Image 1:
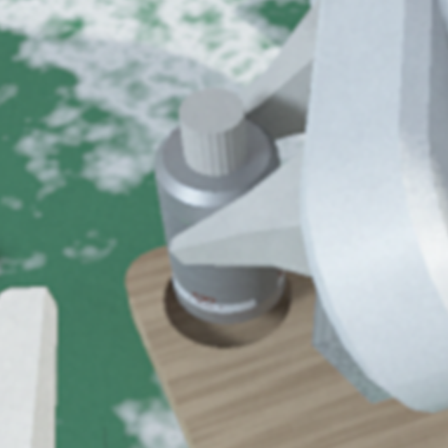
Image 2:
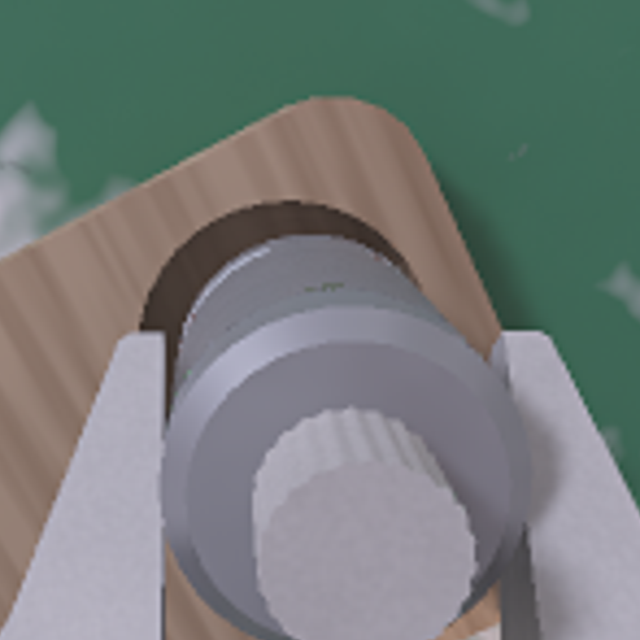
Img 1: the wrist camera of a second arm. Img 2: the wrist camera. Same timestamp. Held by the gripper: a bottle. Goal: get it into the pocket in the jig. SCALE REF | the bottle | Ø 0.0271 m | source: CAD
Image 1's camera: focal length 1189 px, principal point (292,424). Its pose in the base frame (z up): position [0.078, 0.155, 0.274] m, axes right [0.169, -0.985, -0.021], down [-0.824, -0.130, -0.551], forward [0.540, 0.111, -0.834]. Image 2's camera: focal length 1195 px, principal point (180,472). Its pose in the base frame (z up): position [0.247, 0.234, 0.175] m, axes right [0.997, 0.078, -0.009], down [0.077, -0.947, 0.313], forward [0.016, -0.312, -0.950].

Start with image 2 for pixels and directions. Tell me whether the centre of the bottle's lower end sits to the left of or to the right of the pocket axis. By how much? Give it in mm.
2 mm right
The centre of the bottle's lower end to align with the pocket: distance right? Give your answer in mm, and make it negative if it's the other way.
-2
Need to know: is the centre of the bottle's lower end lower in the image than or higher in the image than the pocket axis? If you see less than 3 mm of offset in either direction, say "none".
none
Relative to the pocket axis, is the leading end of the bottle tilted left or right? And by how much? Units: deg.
1 degree right
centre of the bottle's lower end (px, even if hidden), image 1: (230,284)
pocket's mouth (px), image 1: (227,296)
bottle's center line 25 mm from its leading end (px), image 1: (223,215)
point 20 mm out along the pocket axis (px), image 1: (222,241)
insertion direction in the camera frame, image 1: [0.02, 0.55, 0.83]
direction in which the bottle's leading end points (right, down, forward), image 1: [0.02, 0.53, 0.85]
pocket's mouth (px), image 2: (284,350)
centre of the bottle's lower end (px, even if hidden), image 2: (306,360)
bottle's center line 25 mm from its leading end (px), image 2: (324,424)
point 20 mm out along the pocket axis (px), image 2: (300,397)
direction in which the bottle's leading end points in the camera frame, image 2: [0.03, -0.31, 0.95]
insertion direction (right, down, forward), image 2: [0.01, -0.31, 0.95]
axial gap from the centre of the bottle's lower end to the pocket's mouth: 2 mm
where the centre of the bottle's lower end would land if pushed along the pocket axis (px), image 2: (304,355)
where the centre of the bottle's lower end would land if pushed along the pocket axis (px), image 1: (231,290)
